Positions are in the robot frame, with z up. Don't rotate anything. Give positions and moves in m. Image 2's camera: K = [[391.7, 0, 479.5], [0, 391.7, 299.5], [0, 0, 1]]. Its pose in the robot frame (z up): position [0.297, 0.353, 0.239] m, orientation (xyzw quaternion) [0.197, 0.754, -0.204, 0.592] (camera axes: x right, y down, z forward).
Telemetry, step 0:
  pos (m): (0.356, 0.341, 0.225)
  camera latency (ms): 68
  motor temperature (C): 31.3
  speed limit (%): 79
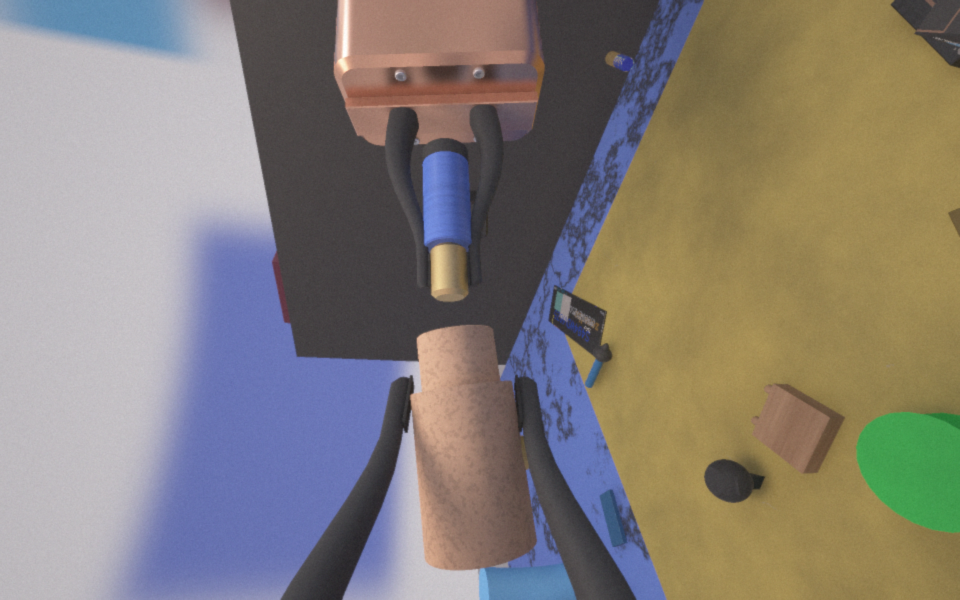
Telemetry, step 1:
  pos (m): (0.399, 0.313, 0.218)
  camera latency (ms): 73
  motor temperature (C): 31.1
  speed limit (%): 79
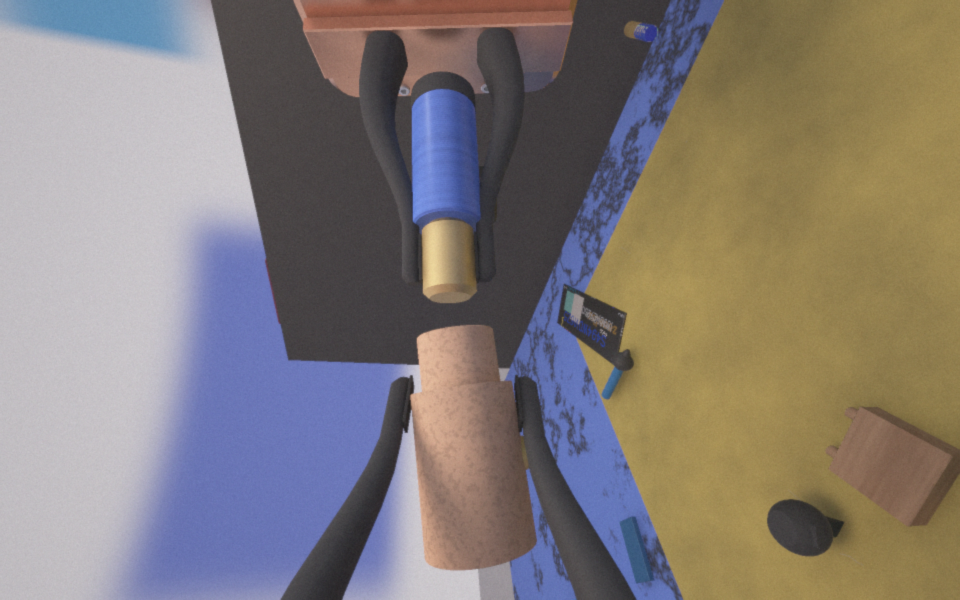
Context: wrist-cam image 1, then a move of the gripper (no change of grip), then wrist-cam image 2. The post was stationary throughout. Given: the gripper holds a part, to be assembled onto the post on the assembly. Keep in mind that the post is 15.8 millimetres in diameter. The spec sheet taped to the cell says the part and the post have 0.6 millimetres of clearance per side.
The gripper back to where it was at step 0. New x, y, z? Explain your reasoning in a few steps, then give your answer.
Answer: Now at (0.399, 0.313, 0.218)
Move by (-0.043, 0.028, 0.007)
x: 0.399 - 0.043 = 0.356
y: 0.313 + 0.028 = 0.341
z: 0.218 + 0.007 = 0.225
Answer: (0.356, 0.341, 0.225)
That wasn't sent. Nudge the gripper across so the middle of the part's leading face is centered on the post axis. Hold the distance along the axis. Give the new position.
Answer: (0.401, 0.312, 0.219)
